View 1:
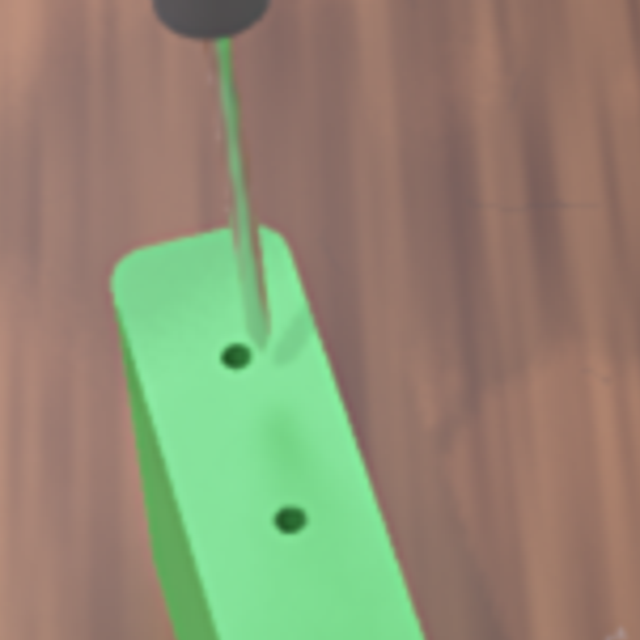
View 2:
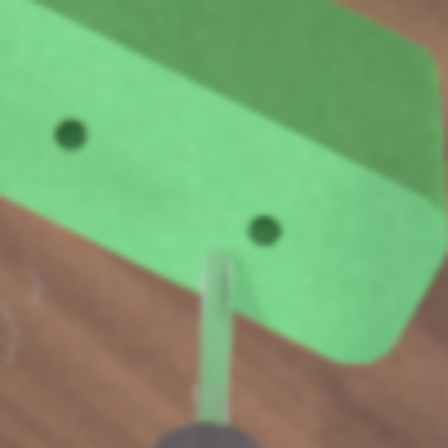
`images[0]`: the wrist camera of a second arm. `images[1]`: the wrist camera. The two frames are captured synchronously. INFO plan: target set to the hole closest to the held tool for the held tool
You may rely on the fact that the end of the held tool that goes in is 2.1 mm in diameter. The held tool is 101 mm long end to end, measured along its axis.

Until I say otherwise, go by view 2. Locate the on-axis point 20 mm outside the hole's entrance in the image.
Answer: (250, 333)
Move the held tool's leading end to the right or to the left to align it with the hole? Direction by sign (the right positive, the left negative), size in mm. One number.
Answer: 3.2
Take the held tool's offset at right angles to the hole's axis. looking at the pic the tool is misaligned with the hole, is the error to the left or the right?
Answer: to the left
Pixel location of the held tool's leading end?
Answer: (218, 248)
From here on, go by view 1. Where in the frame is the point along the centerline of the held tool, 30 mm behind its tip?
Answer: (225, 95)
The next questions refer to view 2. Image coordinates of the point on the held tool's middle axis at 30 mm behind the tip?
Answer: (211, 416)
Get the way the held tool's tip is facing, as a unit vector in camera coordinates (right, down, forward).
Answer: [0.03, -0.29, 0.96]
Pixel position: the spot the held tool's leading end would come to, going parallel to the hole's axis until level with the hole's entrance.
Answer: (222, 231)
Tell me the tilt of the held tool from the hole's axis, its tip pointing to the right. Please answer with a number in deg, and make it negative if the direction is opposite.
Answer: -3
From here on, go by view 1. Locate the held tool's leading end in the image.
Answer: (262, 352)
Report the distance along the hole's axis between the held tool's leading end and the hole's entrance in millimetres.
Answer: 3.7 mm
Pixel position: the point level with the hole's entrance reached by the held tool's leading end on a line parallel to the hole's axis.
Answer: (264, 379)
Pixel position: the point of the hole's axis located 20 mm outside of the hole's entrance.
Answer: (221, 200)
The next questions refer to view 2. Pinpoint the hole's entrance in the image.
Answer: (264, 231)
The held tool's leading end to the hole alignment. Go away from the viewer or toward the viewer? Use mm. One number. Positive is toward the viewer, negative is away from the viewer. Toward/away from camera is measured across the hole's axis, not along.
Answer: 0.6
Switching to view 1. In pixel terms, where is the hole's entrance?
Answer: (236, 356)
